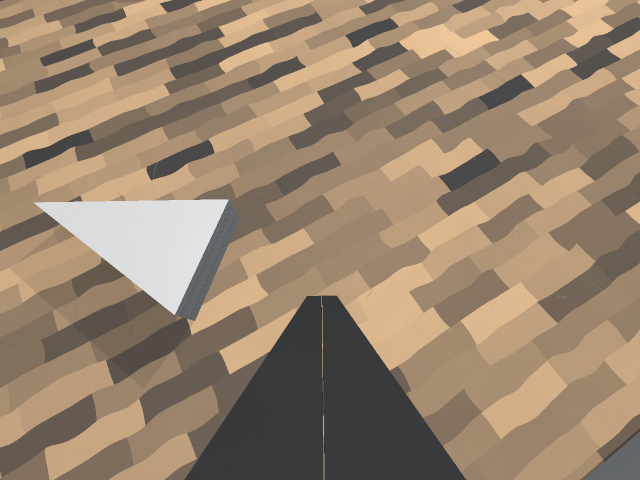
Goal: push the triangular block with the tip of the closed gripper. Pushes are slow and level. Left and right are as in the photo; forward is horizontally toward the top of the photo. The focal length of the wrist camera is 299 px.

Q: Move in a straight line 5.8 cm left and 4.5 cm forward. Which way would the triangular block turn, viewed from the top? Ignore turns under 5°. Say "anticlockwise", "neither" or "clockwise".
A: anticlockwise
